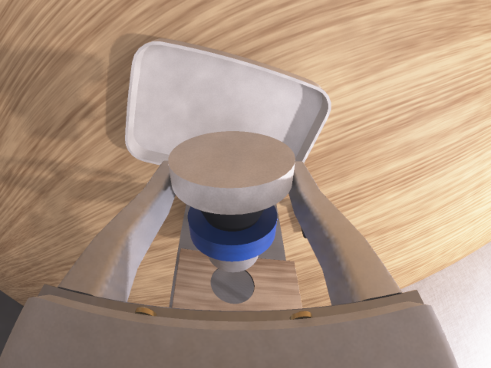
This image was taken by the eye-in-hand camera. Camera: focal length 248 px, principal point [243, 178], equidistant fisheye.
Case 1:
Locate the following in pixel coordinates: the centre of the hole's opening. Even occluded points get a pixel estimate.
[232, 283]
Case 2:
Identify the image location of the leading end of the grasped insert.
[233, 253]
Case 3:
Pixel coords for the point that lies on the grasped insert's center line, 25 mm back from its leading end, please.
[232, 223]
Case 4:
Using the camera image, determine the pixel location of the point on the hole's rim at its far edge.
[239, 266]
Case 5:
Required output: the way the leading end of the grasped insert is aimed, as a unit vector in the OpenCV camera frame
[-0.01, 0.85, 0.52]
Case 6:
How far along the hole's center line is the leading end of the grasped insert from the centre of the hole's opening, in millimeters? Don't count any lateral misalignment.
29 mm
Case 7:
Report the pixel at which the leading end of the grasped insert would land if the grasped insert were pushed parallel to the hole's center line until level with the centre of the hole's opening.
[224, 275]
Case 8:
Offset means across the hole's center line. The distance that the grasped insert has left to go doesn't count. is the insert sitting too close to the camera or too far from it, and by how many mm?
too far from the camera, 3 mm
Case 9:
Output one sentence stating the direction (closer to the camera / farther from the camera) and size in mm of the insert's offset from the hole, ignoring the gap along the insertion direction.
The insert is 3 mm farther from the camera.
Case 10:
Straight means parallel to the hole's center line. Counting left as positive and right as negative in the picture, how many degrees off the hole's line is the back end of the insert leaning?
15°
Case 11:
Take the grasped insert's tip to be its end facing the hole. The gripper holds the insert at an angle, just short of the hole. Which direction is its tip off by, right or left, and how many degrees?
Right, 15 degrees
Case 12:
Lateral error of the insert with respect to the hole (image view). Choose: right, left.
Left
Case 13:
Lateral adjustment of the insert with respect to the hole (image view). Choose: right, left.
Right
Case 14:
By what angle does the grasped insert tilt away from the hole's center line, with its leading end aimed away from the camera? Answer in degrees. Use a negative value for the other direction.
-3
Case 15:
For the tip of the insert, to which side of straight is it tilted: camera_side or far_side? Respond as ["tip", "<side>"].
["tip", "camera_side"]
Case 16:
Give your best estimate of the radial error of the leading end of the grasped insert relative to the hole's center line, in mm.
8
